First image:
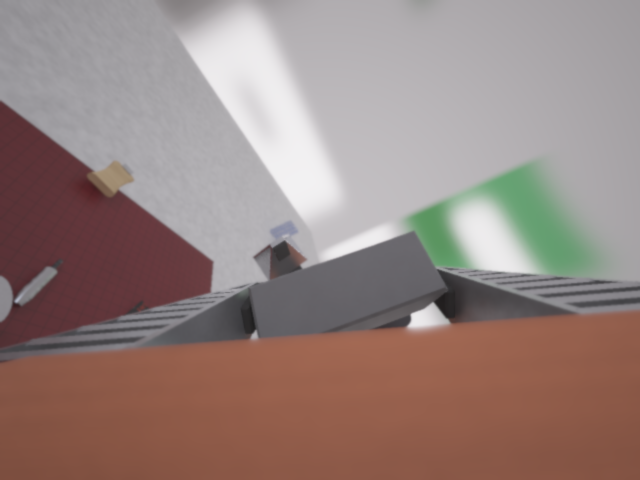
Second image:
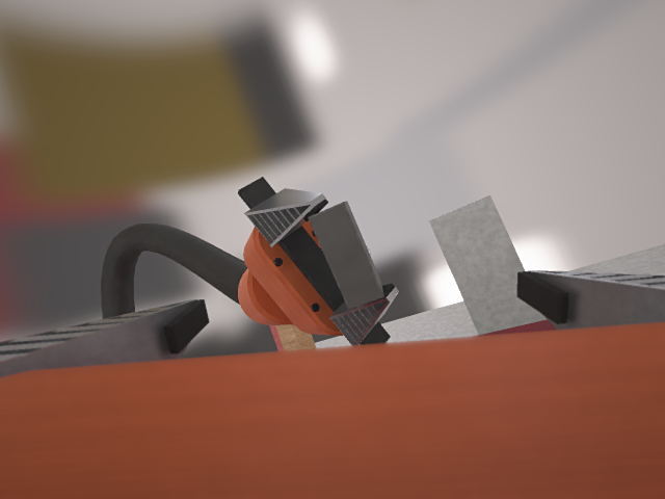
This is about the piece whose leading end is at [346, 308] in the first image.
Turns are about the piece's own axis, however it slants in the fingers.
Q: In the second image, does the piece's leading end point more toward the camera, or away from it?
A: toward
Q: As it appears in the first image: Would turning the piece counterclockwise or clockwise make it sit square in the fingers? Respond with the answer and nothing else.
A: clockwise
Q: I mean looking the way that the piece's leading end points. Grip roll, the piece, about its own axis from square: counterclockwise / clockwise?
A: counterclockwise
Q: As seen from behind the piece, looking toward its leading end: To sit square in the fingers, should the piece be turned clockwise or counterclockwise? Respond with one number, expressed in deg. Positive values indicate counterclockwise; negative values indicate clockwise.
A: -15.0
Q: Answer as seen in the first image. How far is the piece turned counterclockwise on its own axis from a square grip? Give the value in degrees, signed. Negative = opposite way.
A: 15.0
